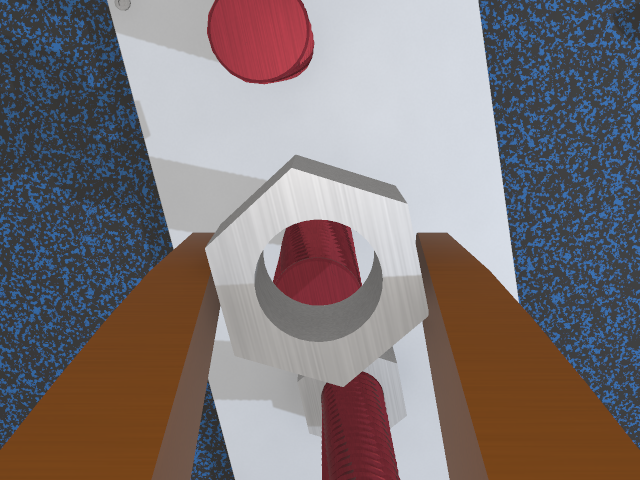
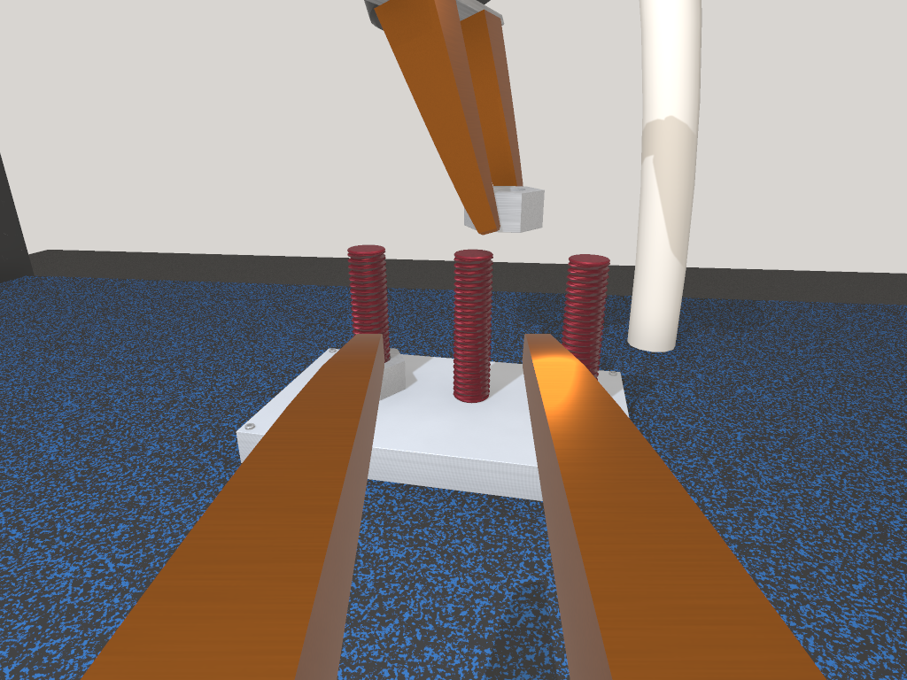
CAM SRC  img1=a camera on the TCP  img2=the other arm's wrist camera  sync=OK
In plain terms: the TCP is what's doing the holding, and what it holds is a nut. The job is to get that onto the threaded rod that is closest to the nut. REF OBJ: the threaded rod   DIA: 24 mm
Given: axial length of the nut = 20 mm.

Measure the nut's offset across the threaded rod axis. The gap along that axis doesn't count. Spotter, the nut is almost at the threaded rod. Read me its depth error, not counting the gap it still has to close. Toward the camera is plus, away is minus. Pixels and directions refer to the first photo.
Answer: +17.5 mm
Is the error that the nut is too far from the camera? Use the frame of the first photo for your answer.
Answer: No
